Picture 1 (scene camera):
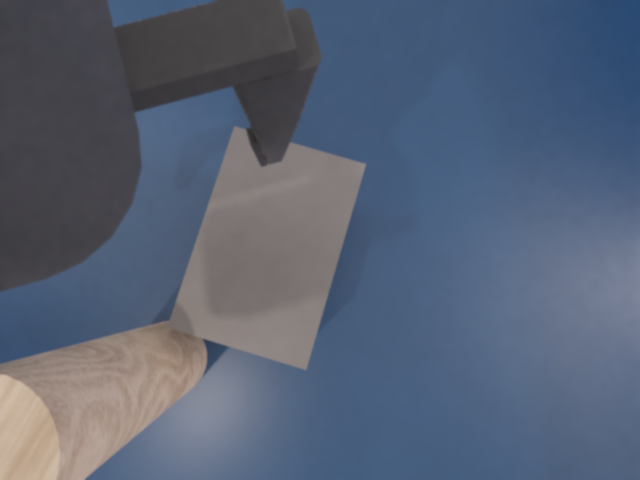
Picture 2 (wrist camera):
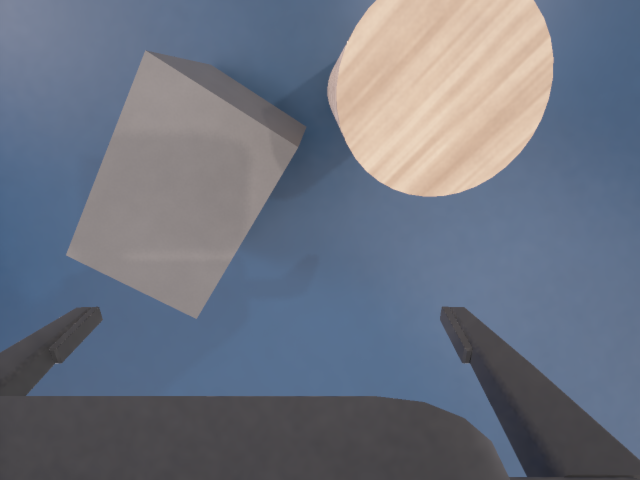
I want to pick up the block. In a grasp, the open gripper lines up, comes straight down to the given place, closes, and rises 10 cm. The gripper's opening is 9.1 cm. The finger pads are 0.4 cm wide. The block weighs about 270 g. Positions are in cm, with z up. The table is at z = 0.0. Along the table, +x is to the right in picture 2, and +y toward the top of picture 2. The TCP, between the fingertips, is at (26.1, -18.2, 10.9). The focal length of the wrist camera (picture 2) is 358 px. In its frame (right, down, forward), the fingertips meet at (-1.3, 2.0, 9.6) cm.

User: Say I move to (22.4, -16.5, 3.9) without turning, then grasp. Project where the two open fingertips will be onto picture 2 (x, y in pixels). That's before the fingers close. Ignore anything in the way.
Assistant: (97, 185) and (308, 185)

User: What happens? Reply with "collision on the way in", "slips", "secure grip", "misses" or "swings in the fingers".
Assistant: secure grip
